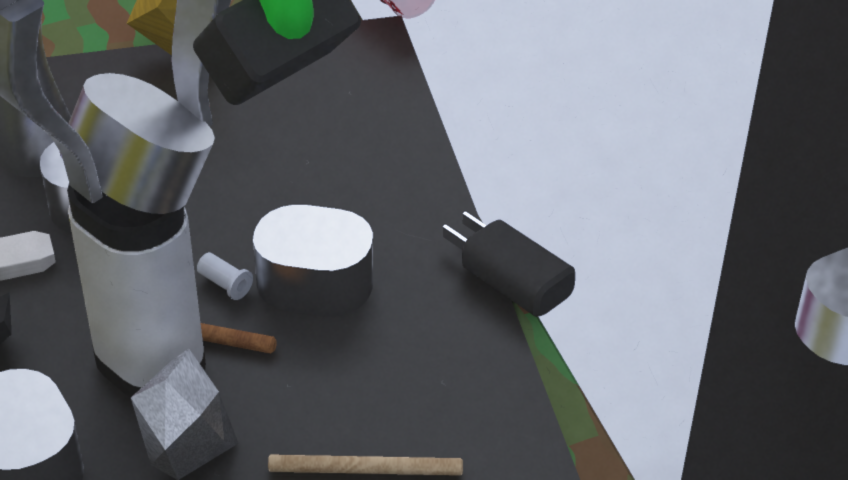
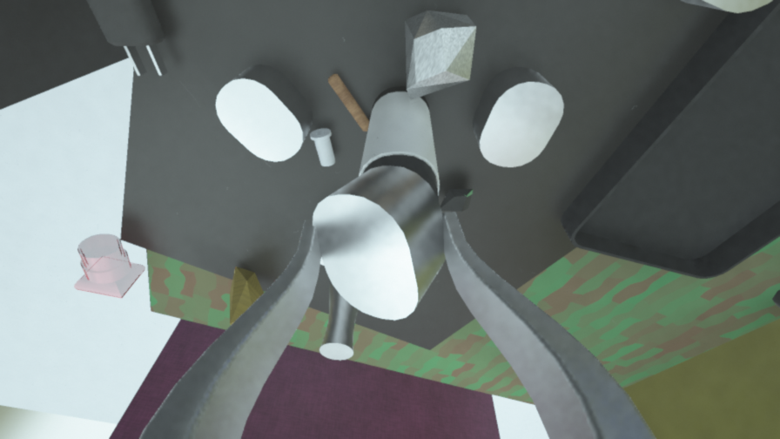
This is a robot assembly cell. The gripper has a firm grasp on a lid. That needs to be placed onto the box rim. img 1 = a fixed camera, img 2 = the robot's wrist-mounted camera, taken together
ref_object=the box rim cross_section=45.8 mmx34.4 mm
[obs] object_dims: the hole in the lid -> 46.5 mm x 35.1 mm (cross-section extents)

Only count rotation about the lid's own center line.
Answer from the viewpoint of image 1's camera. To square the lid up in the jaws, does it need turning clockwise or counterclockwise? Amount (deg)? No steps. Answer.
11 degrees clockwise

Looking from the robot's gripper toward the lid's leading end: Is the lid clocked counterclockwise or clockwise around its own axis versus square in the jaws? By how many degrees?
11 degrees counterclockwise
